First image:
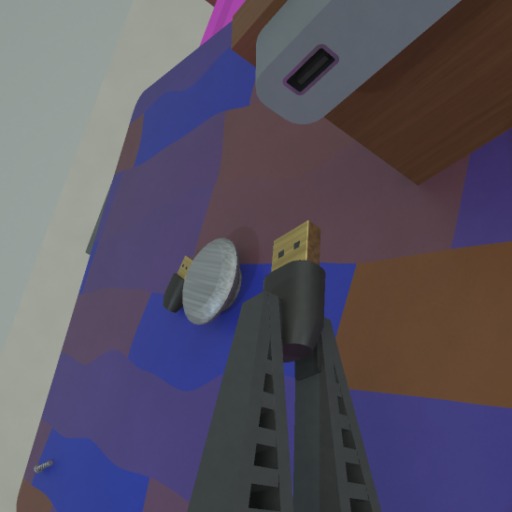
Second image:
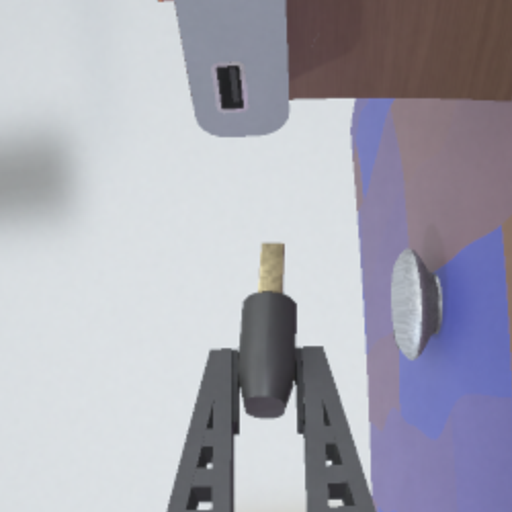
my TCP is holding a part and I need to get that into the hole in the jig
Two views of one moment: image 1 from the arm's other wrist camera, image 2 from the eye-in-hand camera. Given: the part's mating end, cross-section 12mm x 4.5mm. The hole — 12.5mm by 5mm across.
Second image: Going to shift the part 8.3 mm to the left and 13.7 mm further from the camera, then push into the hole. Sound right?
No. That move goes the wrong way. Swing the part's rear end 4° to the right, pivoting on its tip. Shift the part 8.3 mm to the left and 13.7 mm nearer to the camera. Then slide it straight in.
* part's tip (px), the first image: (296, 234)
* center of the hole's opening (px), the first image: (310, 70)
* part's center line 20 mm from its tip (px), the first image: (292, 306)
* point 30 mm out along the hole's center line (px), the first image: (314, 165)
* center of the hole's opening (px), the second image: (230, 88)
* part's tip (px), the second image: (273, 259)
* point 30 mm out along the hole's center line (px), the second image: (228, 187)
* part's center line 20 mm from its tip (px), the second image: (267, 348)
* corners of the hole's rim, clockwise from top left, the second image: (215, 66), (239, 65), (244, 108), (221, 109)
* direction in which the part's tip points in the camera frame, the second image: [0.06, -0.92, 0.39]
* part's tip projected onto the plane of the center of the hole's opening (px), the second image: (268, 132)
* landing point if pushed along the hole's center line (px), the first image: (293, 121)
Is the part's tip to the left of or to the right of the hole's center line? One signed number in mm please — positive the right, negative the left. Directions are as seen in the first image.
-4.7
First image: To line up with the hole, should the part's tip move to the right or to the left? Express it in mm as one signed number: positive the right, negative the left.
4.7
